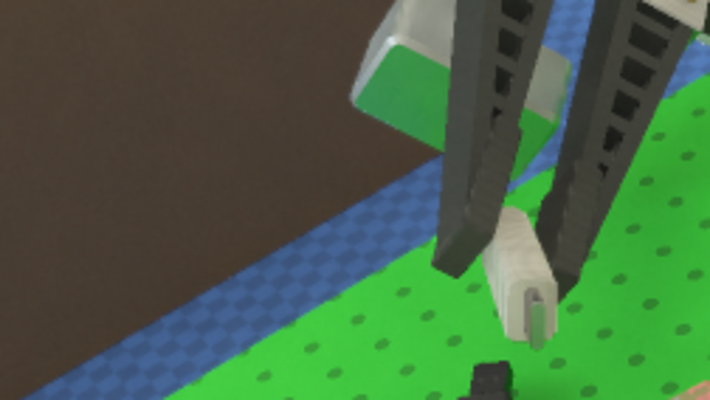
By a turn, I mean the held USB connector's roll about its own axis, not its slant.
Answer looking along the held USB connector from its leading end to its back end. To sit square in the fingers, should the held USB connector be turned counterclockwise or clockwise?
Clockwise

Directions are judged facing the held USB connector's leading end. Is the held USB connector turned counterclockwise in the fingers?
Yes

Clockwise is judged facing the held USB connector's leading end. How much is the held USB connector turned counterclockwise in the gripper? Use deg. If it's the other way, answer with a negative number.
29

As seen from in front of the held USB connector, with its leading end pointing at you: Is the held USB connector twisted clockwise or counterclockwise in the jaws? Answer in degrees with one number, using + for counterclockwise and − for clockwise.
29
